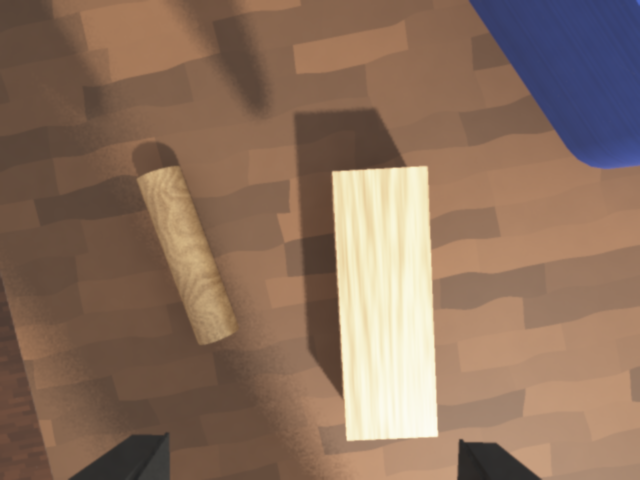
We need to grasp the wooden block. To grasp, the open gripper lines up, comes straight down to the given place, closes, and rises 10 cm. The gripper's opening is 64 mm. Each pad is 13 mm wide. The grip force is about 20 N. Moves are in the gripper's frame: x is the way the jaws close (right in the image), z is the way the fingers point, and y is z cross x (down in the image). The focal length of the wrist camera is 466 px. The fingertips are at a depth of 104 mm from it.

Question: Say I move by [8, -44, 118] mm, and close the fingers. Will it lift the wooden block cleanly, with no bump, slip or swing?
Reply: No.

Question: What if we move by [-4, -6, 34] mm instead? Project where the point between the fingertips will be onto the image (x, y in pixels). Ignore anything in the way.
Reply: [302, 375]

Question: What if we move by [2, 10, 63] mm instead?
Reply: [323, 389]

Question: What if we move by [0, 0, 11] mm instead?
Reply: [314, 437]
